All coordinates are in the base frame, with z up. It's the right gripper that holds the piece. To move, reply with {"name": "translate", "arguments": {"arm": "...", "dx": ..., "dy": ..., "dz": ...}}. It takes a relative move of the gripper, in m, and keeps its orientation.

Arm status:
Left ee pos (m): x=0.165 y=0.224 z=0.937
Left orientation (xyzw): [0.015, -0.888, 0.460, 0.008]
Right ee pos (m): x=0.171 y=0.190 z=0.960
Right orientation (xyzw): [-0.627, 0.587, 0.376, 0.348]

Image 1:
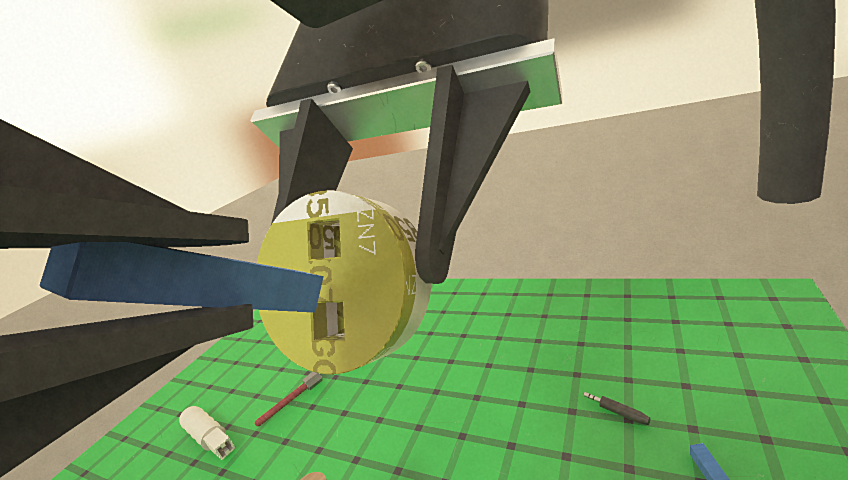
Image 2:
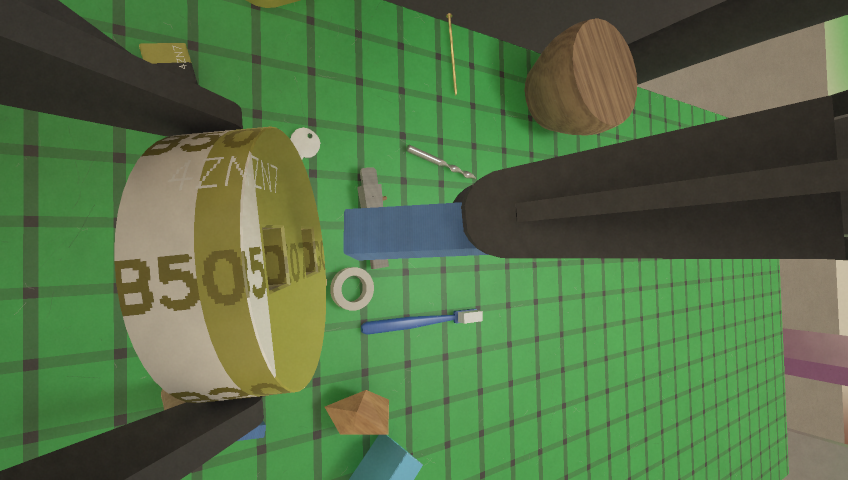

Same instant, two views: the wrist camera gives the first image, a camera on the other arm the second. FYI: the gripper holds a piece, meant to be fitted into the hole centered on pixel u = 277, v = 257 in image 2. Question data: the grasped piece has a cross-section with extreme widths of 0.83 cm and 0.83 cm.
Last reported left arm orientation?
[0.015, -0.888, 0.460, 0.008]
